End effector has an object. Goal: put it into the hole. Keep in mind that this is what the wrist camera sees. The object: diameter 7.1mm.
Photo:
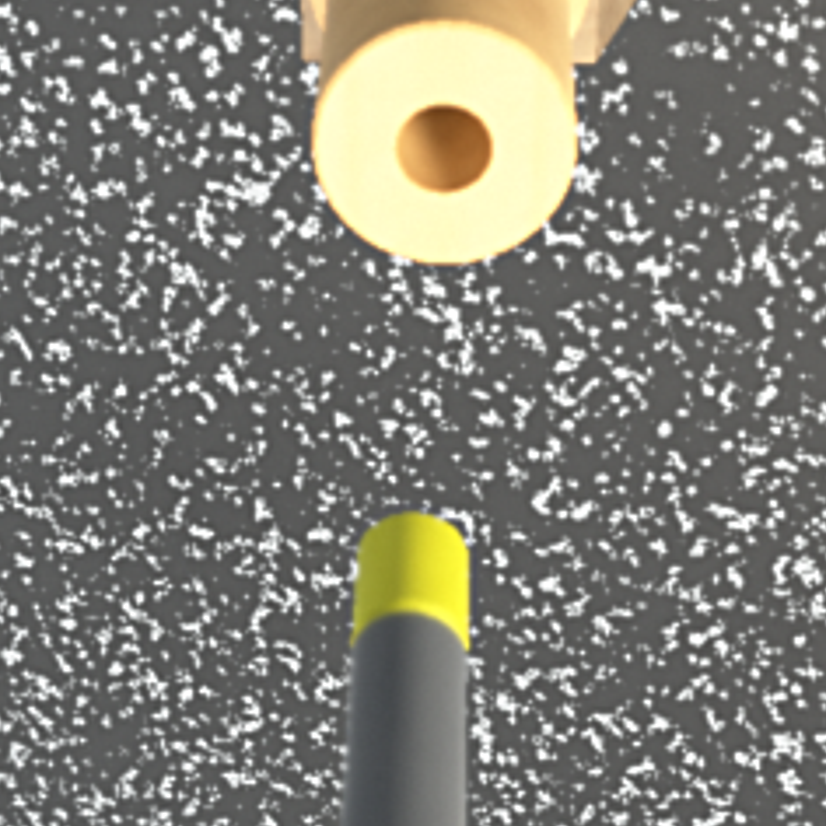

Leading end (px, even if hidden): [412, 548]
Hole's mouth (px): [444, 149]
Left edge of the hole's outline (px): [394, 147]
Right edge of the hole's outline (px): [493, 150]
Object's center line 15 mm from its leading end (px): [407, 699]
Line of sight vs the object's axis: 37 degrees
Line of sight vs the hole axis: 29 degrees
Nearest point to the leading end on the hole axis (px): [433, 573]
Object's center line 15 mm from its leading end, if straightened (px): [407, 699]
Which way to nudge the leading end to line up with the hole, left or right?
Right
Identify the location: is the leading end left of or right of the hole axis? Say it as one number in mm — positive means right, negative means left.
-1
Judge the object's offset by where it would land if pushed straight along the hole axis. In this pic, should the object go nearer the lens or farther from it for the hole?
Farther
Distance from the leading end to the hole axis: 2 mm
